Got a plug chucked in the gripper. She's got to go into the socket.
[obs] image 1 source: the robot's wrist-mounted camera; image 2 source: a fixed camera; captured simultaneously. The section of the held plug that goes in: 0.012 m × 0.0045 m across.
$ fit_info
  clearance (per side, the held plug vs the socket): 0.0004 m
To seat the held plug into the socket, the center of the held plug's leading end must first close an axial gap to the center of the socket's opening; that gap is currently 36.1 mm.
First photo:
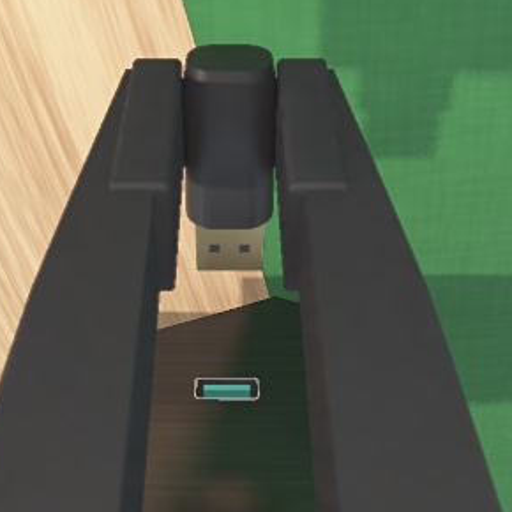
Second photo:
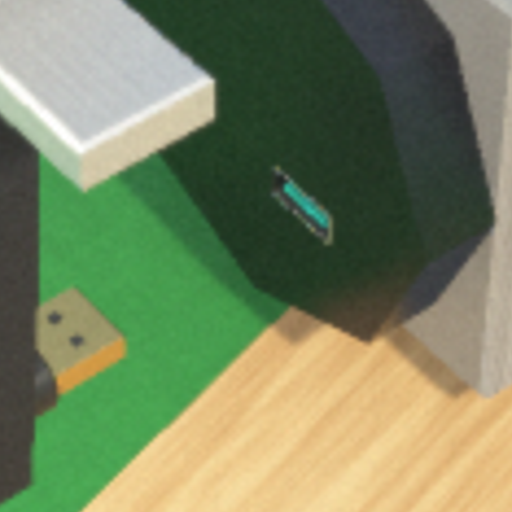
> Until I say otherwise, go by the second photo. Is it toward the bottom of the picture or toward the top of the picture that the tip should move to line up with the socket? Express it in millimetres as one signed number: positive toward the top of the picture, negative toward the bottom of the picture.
0
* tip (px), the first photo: (229, 263)
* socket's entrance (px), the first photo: (226, 388)
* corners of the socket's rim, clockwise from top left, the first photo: (196, 378), (257, 379), (257, 398), (196, 397)
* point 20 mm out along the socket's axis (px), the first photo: (227, 324)
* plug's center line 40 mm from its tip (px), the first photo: (229, 72)
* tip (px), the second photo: (99, 320)
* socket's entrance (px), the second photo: (301, 204)
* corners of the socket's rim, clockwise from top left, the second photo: (274, 167), (329, 217), (328, 242), (274, 192)
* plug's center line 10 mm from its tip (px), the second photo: (41, 354)
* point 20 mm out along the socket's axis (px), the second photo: (192, 267)
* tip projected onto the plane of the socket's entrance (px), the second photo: (300, 205)
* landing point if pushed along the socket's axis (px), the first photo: (227, 387)
